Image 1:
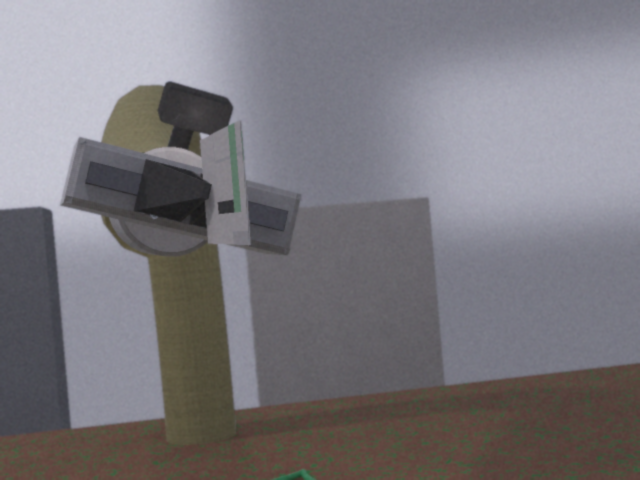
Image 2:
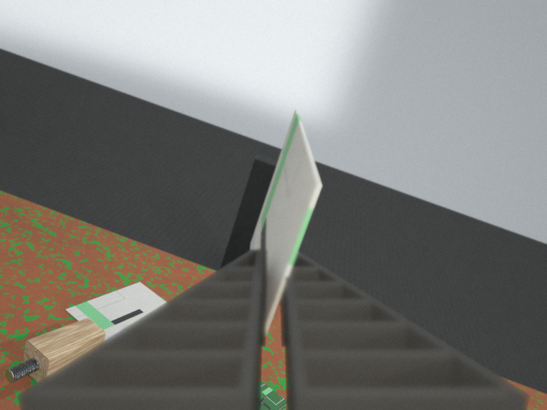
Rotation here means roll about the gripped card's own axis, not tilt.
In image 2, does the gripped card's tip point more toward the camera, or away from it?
Away
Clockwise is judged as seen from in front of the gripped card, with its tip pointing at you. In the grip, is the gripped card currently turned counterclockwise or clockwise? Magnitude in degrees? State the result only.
17.7° counterclockwise
